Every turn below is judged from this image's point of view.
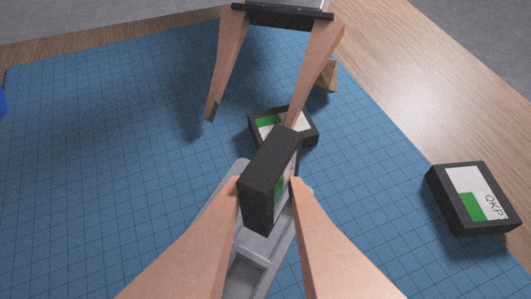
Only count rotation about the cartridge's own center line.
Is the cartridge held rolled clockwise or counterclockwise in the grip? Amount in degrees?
27 degrees clockwise
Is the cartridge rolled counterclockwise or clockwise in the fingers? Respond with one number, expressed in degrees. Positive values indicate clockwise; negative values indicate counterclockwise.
27
